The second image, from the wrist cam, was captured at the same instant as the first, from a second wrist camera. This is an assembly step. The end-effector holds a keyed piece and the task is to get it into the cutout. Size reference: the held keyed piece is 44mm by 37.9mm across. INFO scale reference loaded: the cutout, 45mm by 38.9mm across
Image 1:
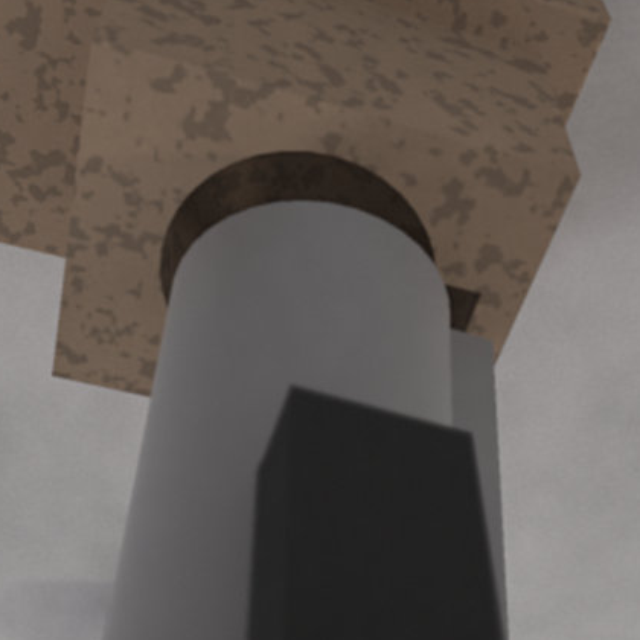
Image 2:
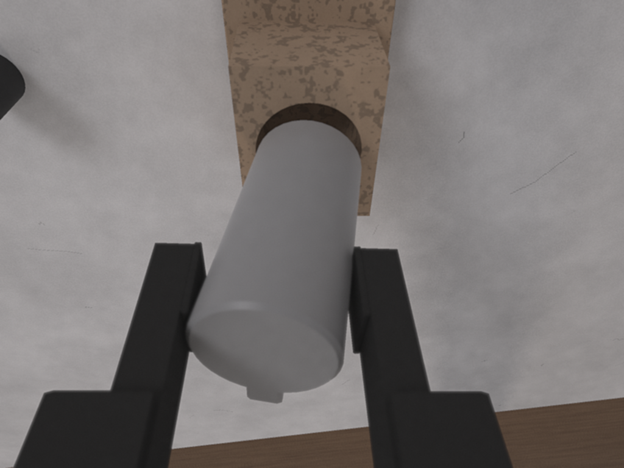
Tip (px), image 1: [311, 310]
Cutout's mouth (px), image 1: [298, 282]
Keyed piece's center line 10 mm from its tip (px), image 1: [306, 362]
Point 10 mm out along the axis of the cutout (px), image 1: [296, 322]
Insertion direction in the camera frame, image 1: [-0.02, -0.70, 0.71]
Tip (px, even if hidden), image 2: [308, 166]
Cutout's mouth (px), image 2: [308, 151]
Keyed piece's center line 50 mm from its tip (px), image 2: [284, 269]
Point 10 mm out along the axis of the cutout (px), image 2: [309, 167]
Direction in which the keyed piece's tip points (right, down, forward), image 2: [0.13, -0.69, 0.72]
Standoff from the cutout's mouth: 6.2 mm
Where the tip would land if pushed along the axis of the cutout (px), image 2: [308, 156]
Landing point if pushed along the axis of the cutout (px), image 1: [312, 286]

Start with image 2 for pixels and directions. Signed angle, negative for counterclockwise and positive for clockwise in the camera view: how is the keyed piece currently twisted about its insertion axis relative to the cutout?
3°

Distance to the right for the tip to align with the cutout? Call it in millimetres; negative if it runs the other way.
0.3

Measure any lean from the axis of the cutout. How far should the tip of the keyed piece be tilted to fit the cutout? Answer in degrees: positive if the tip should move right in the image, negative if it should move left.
-10°

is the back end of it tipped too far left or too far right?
left

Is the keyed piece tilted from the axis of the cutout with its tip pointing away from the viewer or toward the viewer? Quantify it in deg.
0 degrees

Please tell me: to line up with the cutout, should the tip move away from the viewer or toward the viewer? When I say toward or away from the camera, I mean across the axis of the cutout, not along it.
Toward

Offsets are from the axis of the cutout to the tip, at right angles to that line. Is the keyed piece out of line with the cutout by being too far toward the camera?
No

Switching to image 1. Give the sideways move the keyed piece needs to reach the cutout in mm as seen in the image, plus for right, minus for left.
-1.9 mm
